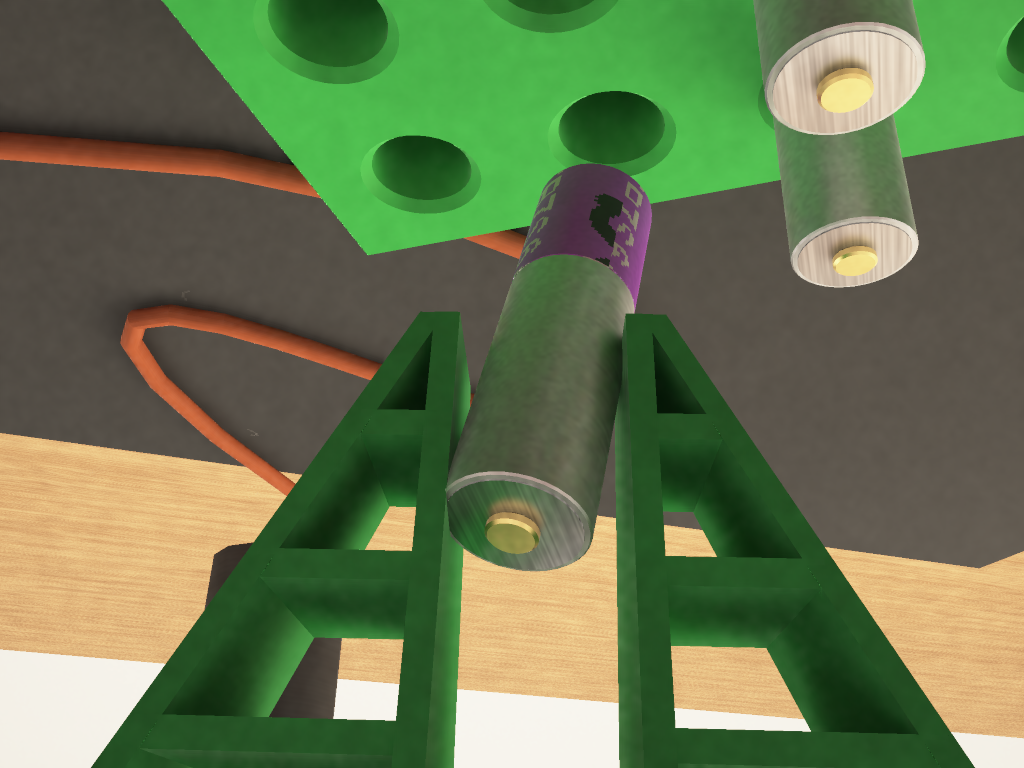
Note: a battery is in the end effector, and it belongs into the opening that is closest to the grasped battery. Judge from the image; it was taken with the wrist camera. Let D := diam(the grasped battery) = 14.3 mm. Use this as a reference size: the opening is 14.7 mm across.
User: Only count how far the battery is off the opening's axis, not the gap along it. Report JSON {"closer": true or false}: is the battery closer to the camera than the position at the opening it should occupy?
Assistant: {"closer": true}
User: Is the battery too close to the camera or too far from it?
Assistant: Too close
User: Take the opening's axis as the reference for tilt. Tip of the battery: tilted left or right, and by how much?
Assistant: Right by 9°
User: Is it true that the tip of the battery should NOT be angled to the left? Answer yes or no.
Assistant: no
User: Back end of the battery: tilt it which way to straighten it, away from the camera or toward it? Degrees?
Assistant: Away from the camera, 18°
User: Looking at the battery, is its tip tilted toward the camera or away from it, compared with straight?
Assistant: away
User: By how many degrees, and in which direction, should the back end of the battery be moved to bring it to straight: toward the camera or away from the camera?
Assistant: 18°, away from the camera
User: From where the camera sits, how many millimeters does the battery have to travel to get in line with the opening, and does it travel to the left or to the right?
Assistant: 2.3 mm, to the right
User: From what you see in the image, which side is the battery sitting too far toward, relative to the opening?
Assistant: The left
